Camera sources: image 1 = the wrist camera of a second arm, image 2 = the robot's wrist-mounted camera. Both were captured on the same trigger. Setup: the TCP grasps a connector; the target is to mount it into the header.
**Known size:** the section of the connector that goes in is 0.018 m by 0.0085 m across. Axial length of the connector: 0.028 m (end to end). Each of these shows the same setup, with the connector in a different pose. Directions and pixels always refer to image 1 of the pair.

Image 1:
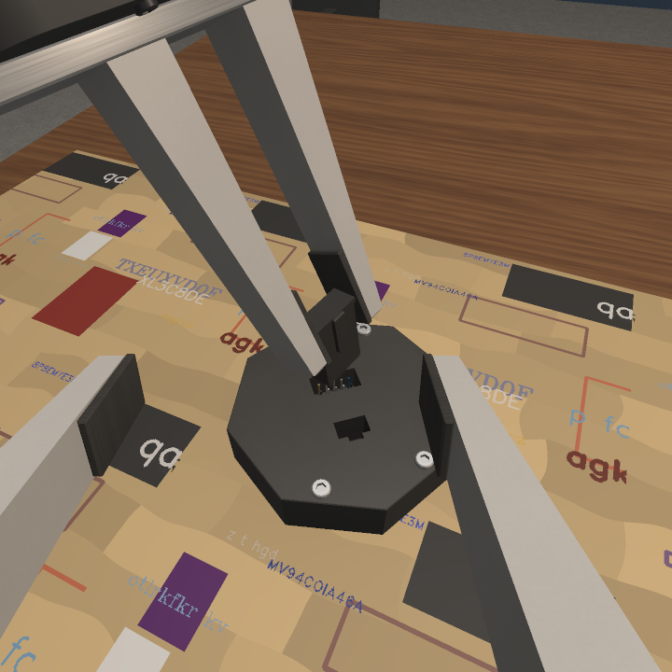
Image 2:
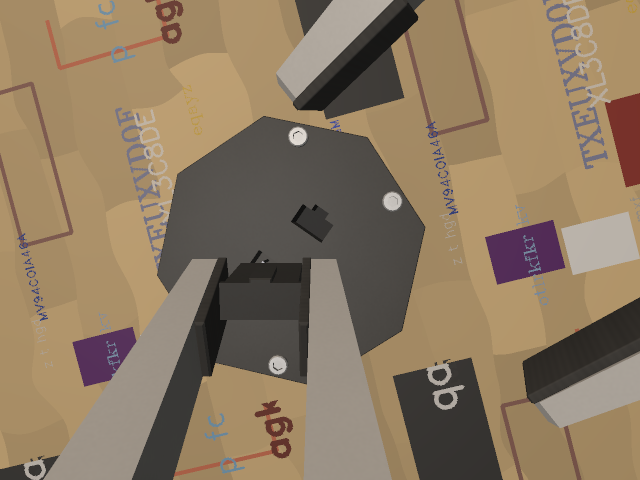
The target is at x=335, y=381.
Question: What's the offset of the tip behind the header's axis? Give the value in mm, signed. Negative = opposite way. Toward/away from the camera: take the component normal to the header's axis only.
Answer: -1.6
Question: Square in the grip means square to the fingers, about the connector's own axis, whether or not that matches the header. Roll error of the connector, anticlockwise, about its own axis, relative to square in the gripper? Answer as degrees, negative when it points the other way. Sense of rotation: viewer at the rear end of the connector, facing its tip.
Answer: 0
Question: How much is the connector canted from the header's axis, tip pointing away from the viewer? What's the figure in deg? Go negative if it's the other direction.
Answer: -1
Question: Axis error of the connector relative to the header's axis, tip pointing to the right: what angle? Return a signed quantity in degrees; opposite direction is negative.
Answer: +7
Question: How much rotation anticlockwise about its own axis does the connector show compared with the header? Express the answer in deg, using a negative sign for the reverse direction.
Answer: +34
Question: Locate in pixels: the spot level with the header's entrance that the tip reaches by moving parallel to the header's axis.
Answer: x=336, y=385

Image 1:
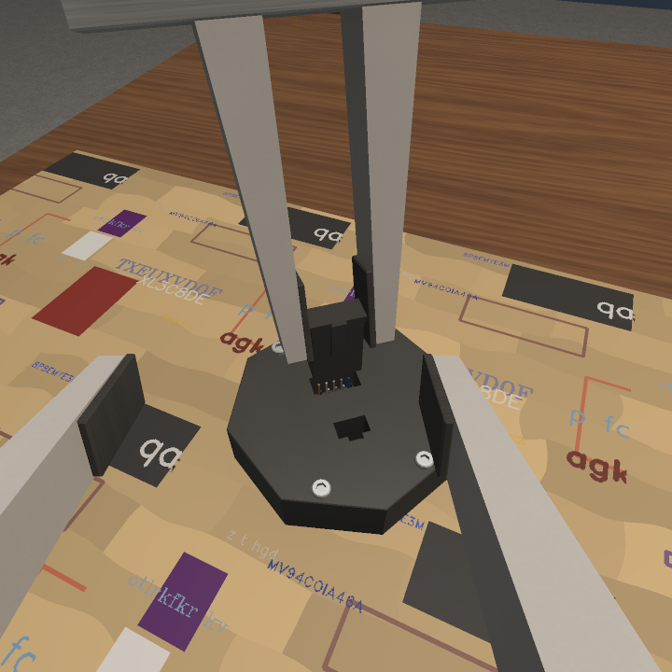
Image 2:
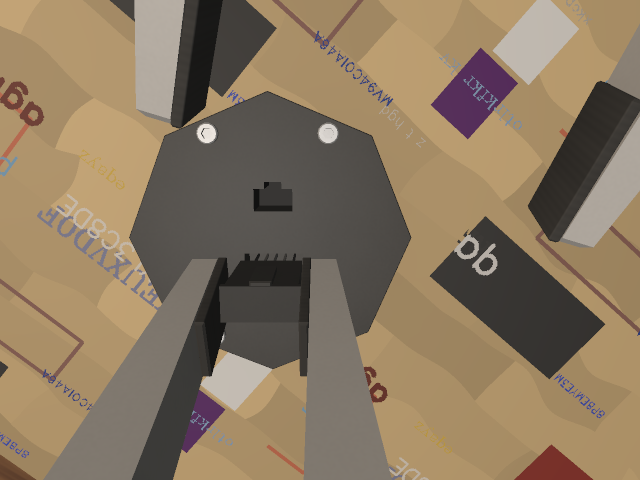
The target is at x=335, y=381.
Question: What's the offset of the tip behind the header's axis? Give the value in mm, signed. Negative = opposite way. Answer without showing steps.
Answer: -0.1
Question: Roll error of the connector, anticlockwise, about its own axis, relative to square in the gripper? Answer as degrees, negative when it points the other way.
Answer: 0
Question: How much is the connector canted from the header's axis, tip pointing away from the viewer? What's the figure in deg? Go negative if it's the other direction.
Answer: 0
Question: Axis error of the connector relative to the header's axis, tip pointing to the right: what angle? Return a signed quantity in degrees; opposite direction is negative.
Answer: 0
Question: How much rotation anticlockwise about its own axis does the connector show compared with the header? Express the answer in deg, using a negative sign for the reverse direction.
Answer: 0
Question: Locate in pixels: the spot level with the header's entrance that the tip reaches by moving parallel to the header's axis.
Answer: x=334, y=381

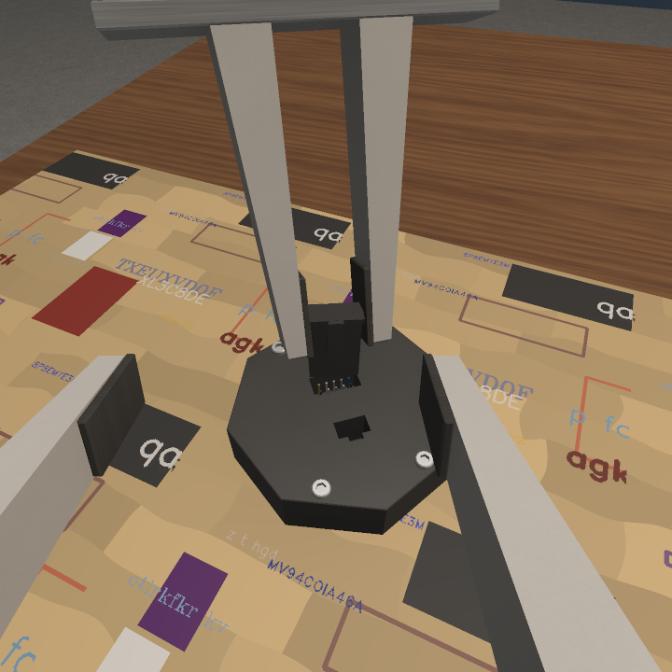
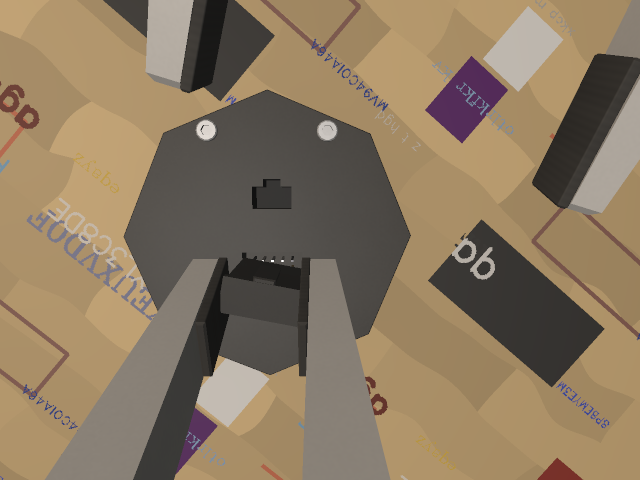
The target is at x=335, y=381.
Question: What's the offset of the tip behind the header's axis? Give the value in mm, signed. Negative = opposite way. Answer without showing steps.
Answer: +2.2
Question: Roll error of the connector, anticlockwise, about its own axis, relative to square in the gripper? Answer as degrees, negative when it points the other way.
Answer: -11
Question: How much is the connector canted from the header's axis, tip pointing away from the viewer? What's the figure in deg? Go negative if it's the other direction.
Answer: -3
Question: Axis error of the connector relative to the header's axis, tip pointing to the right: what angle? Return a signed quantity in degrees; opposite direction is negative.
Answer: -1
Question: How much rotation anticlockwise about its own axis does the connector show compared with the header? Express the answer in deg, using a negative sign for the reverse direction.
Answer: -11
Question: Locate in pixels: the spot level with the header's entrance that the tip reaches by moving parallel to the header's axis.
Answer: x=332, y=377

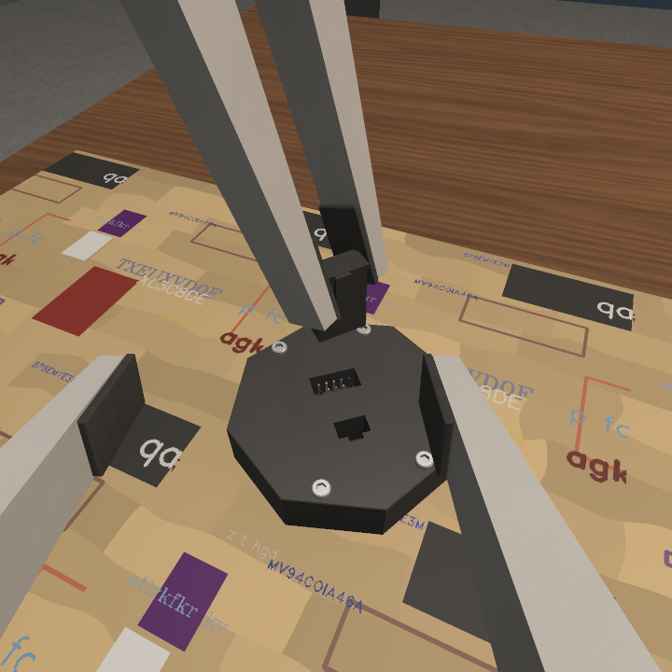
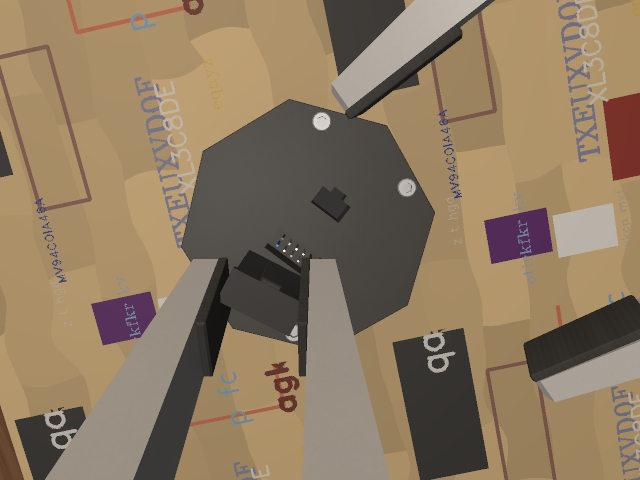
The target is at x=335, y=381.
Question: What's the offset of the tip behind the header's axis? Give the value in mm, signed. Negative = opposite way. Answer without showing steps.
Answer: +6.2
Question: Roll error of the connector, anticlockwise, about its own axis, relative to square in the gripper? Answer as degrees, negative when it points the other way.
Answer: -28
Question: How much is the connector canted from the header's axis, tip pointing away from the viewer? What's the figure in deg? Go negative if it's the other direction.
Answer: 0
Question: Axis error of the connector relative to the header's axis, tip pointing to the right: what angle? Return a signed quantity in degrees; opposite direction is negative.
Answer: +2
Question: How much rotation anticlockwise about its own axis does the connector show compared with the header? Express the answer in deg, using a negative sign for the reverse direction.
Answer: +9
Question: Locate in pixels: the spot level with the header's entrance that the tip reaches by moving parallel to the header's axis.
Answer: x=337, y=369

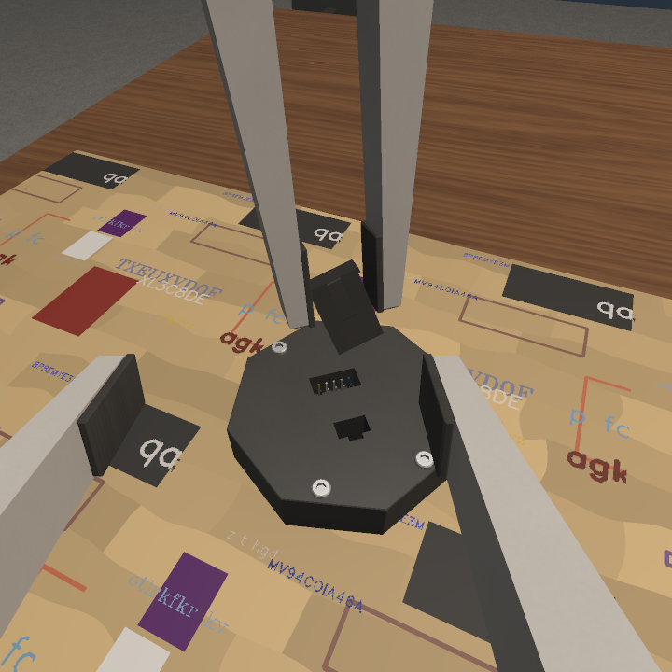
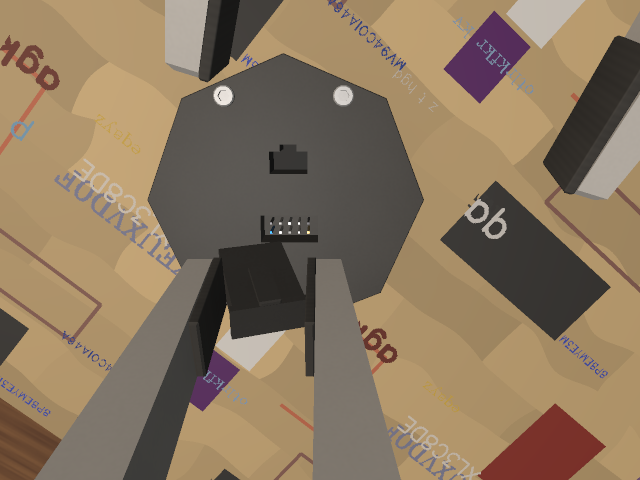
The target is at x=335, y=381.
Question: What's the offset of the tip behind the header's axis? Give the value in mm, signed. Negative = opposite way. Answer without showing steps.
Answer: +8.0
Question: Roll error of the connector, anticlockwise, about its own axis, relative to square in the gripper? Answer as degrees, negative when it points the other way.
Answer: -3
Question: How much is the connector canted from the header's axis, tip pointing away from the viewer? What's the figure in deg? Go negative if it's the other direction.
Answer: -14
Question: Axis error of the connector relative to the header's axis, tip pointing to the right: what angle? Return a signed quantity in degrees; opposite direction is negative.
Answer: +23
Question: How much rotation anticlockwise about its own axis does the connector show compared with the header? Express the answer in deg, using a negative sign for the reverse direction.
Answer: 0
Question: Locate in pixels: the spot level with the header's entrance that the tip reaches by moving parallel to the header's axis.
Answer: x=357, y=366
